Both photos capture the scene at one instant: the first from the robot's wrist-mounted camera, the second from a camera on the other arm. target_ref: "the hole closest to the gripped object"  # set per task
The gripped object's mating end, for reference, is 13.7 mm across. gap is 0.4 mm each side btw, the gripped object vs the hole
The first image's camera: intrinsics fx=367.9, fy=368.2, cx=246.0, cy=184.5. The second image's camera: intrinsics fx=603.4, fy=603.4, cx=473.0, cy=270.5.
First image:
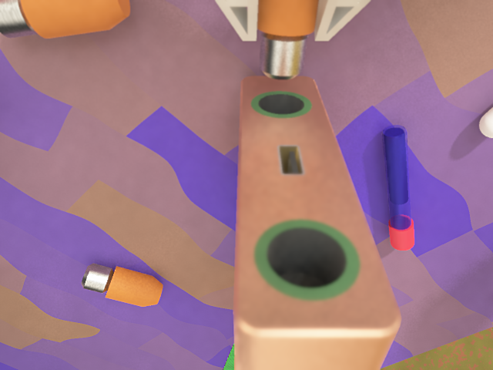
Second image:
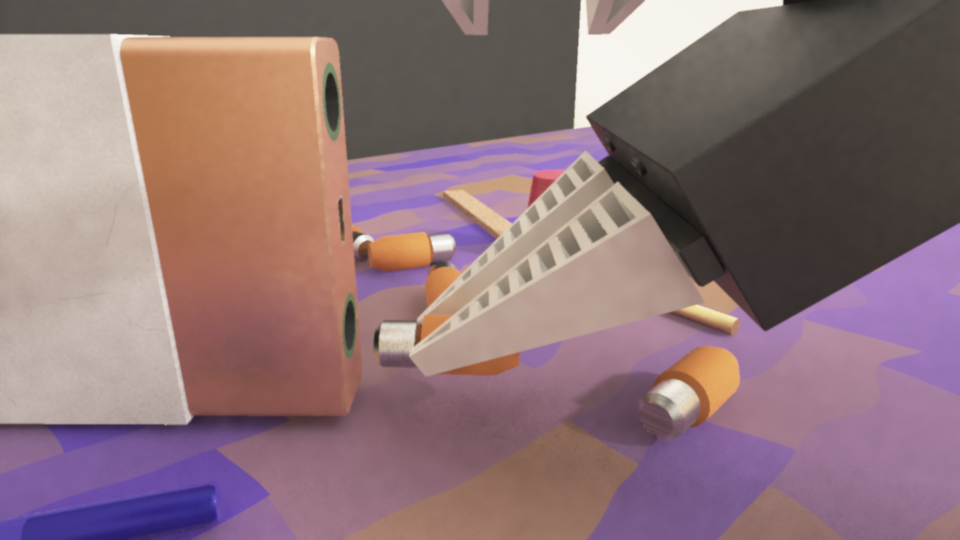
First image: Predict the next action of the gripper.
Swing the gripped object's back end 2° left, pivoting on its tip. Shift the gripped object 1 mm right and 6 mm toward the camera. Then slide it straight in.
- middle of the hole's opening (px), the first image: [281, 103]
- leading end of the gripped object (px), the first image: [280, 73]
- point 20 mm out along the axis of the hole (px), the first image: [285, 38]
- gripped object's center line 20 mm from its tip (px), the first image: [287, 4]
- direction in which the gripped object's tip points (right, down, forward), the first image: [-0.04, 0.78, 0.62]
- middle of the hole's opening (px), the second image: [349, 325]
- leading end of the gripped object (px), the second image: [376, 343]
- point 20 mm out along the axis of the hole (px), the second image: [419, 325]
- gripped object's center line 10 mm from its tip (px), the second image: [410, 343]
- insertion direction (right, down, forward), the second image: [-1.00, 0.00, 0.01]
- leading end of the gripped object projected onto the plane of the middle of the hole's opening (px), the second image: [351, 343]
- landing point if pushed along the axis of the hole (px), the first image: [279, 95]

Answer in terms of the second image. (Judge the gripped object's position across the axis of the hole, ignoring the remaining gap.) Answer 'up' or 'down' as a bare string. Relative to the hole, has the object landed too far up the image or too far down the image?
down

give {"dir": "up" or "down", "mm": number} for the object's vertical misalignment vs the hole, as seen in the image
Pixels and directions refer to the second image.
{"dir": "down", "mm": 5}

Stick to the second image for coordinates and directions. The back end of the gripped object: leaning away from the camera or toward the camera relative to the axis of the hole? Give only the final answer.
toward

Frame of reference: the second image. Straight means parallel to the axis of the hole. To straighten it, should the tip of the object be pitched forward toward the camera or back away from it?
The tip should be pitched forward toward the camera.
